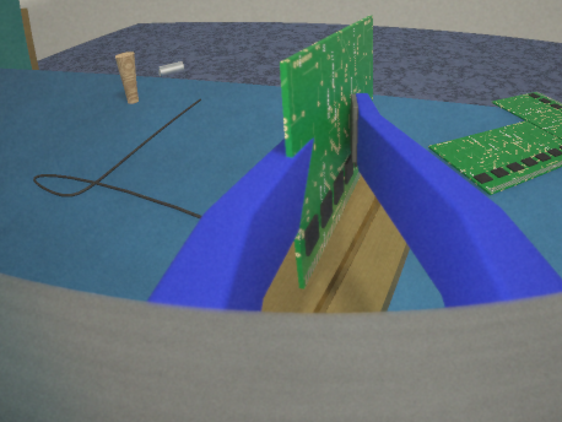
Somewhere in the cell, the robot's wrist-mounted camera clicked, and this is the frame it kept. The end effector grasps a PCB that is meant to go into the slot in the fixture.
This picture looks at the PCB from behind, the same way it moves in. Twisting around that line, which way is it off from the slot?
Counterclockwise.
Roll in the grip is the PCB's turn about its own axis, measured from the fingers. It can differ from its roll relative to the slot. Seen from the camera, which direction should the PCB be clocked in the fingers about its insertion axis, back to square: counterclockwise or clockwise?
counterclockwise
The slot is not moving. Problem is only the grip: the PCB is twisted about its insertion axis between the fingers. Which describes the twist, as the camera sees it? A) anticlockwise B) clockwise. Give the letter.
B
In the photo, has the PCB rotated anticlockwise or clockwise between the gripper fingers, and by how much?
It has rotated 17° clockwise between the fingers.
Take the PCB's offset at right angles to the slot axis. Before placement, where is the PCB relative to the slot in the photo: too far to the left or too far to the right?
It's too far to the left.
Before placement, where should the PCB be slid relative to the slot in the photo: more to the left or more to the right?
It should be slid more to the right.
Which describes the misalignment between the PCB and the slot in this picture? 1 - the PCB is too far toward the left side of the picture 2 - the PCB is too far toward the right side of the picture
1
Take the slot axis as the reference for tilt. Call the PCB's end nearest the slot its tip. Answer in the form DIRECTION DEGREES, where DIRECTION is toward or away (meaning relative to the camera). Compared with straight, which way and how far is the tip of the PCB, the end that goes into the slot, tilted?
toward 4
